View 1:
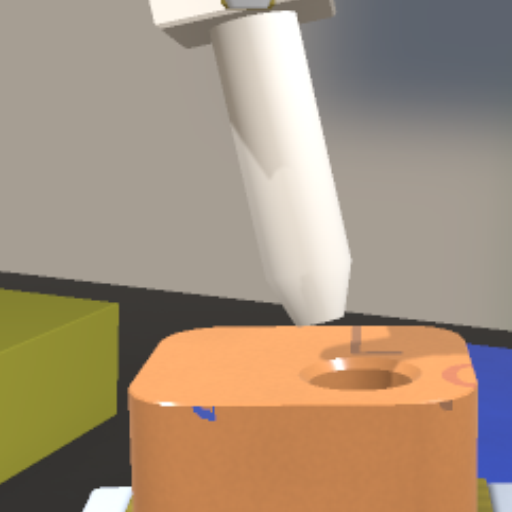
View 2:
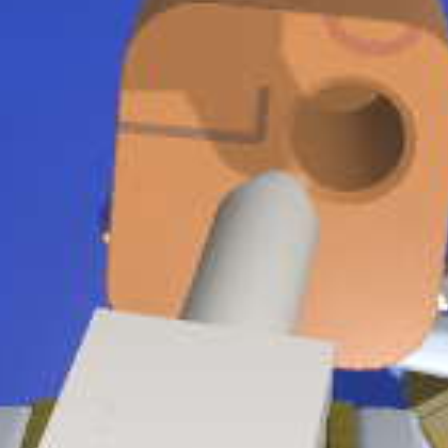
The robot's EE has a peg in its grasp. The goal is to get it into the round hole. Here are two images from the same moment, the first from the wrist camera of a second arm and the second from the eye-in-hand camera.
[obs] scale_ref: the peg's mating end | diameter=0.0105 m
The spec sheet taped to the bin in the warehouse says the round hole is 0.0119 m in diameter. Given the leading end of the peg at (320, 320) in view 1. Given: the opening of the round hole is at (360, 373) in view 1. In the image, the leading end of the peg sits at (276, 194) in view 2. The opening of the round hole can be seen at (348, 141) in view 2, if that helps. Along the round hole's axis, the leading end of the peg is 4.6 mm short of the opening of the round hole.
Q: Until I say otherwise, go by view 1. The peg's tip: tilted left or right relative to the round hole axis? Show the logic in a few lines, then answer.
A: Tip at (320, 320)
30 mm back along its center line: (264, 76)
If it were straight, that would be at (316, 69)
The difference has a component of 53.0 px left
At about 8.54 px/mm, that's 53.0 / 8.54 = 6.2 mm
Its tail end leans asin(6.2 / 30) = 12° that way, so its tip points right
So: right
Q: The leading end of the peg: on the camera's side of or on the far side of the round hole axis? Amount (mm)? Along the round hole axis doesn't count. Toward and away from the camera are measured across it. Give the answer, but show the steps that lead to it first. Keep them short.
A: View 1: tip at (320, 320), round hole at (360, 373)
View 2: tip at (276, 194), round hole at (348, 141)
Let g be the gap along the axis, d the offset away from view 1's camera, and s the offset to the right in view 1
s ≈ -4.6 mm
In view 1 it looks 6.3 mm out along the axis: 0.96 g + 0.27 d = 6.3
In view 2 it looks -7.7 mm across the axis (right is positive): -0.99 d + 0.16 s = -7.7
Solving: g = 4.6 mm, d = 7.0 mm
So: far side, 7.0 mm
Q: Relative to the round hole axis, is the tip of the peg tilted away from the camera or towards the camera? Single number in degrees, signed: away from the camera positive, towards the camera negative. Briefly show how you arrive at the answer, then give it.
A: If it were straight, the peg would be seen about 77° from end-on
It's seen about 85° from end-on
Its tail end leans 85 - 77 = 8° away from the camera, so its tip points towards the camera
So: -8
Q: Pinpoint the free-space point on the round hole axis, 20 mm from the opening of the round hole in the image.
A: (358, 200)
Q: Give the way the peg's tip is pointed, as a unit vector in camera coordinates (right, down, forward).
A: [0.22, 0.98, 0.03]
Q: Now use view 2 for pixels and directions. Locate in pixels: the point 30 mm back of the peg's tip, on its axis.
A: (224, 371)
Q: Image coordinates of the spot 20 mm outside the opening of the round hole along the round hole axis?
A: (354, 208)
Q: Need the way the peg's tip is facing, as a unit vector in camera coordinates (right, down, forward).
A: [0.14, -0.46, 0.88]
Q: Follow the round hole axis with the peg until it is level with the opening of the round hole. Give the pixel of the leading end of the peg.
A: (277, 178)
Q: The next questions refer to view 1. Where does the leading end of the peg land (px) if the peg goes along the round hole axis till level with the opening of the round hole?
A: (320, 358)
